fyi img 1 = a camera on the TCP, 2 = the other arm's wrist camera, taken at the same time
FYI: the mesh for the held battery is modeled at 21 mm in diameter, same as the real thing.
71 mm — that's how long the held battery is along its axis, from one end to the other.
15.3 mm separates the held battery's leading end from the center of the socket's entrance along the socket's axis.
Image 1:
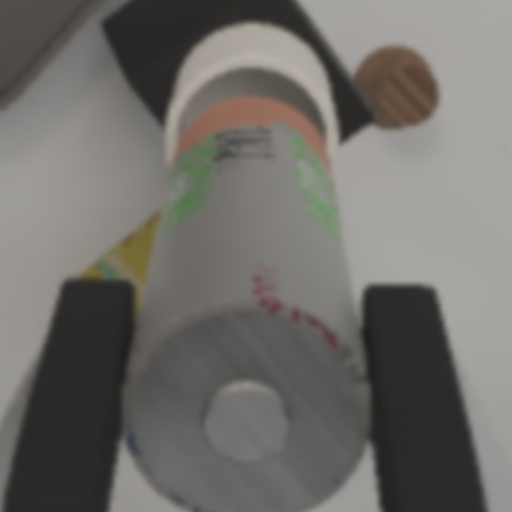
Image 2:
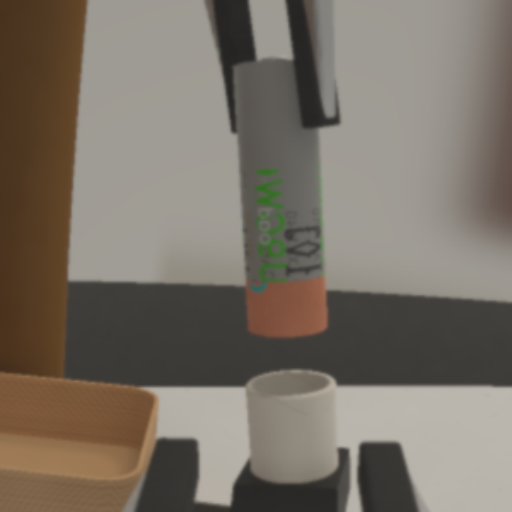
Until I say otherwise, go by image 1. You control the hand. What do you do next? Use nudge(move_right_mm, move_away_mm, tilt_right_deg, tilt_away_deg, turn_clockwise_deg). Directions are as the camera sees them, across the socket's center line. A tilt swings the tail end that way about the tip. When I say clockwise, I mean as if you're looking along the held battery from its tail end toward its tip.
nudge(-0.1, -0.1, 0, 0, 0)
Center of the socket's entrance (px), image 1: x=251, y=142
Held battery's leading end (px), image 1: x=251, y=174
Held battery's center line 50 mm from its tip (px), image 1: x=248, y=323
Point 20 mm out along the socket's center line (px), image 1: x=250, y=183
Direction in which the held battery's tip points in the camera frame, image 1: [0.02, -0.33, 0.94]
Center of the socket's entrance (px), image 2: x=290, y=383
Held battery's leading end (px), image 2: x=287, y=328
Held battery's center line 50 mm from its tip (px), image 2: x=278, y=140
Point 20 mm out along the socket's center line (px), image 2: x=287, y=311
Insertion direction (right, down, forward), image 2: [0.05, 0.94, 0.33]
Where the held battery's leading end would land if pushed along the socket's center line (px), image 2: x=290, y=383
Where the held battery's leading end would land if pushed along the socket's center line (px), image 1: x=251, y=142
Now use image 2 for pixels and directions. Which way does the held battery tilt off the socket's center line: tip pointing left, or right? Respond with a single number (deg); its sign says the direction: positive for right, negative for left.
0
